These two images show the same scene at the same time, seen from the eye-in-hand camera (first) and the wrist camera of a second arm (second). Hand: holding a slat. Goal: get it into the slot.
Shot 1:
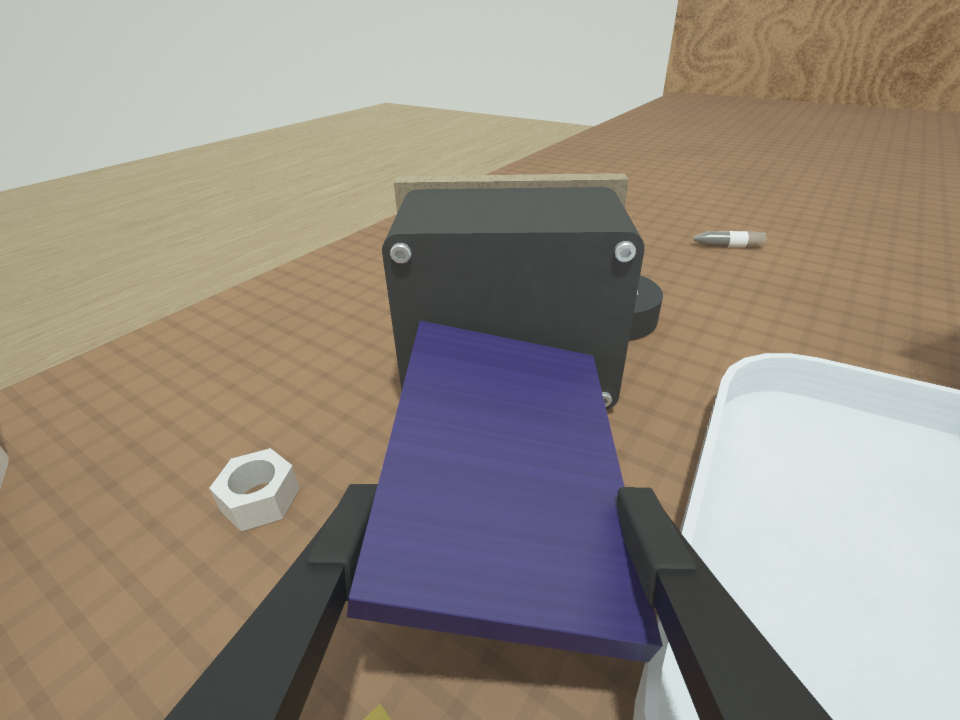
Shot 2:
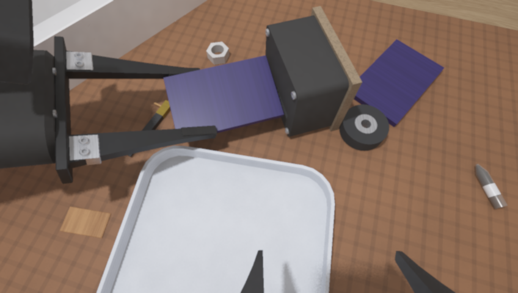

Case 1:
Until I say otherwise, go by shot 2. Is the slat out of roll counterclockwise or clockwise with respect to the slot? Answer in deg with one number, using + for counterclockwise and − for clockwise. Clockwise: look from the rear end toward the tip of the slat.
-13.4
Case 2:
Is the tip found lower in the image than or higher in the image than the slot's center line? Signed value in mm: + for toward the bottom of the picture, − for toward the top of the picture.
-5
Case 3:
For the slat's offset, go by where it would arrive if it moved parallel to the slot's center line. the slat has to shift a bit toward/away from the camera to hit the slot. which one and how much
away, 7 mm
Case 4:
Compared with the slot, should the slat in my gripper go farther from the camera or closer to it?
It should go farther from the camera.
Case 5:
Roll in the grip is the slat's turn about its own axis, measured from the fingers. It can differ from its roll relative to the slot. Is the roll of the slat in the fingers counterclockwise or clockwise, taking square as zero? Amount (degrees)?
13.3° clockwise
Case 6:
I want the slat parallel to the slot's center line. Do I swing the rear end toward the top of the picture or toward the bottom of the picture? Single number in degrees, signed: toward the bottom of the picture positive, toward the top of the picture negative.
0.4
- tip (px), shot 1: (505, 346)
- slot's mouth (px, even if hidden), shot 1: (505, 363)
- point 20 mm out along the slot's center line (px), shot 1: (505, 403)
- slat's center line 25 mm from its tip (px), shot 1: (505, 398)
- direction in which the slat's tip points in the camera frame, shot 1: [0.04, -0.57, 0.82]
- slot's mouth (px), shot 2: (277, 91)
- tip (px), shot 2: (274, 85)
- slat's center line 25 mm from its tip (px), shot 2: (245, 92)
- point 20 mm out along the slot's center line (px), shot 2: (254, 96)
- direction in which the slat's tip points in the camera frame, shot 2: [0.96, -0.25, 0.12]
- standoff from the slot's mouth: 3 mm
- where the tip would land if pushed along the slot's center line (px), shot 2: (277, 84)
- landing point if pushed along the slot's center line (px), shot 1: (505, 340)
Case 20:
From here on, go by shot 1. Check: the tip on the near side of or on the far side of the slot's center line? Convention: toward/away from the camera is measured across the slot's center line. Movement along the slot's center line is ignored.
near side
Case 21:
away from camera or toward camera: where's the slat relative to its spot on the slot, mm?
toward camera, 9 mm
